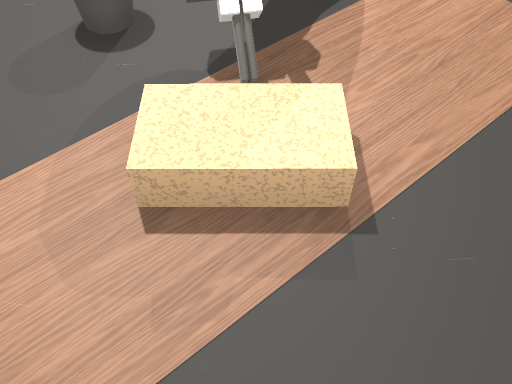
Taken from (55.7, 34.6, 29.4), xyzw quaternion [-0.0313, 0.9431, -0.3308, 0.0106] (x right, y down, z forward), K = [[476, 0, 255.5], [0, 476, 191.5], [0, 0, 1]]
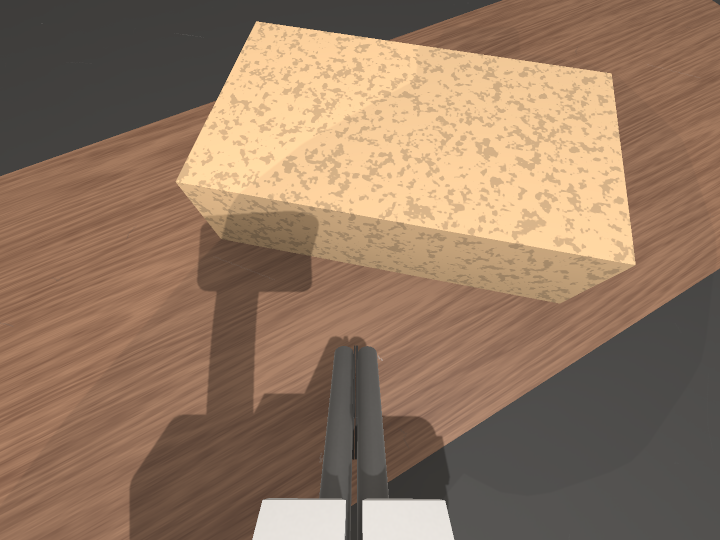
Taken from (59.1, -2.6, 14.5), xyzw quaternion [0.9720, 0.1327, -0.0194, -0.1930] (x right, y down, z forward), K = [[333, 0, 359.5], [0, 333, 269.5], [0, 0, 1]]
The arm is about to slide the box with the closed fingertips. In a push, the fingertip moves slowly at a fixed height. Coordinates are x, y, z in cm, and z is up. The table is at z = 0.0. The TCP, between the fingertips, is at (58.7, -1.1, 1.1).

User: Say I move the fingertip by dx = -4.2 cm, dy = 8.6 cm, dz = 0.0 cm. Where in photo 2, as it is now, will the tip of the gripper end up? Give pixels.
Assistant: (321, 167)

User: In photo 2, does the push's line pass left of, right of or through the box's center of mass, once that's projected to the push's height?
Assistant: Left of it

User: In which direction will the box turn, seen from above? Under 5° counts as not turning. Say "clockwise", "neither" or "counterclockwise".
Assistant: clockwise
